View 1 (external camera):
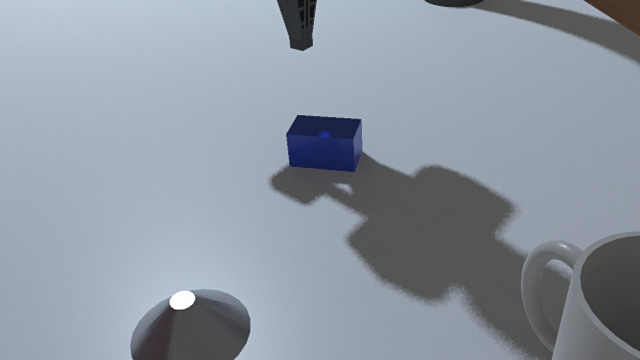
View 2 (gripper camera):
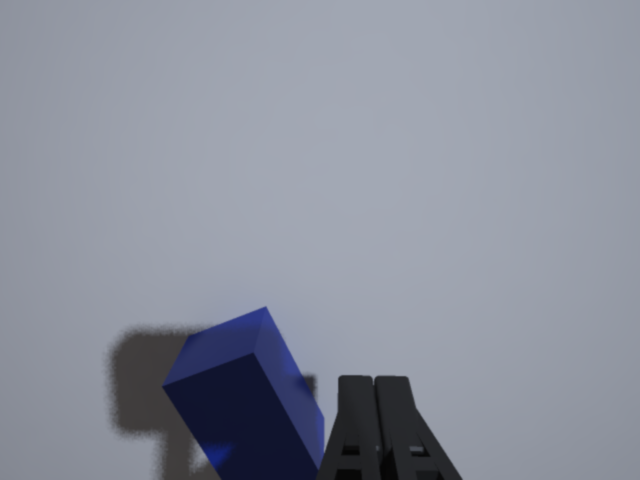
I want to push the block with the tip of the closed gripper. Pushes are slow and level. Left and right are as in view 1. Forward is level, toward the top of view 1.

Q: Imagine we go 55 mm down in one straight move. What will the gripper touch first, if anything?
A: Nothing
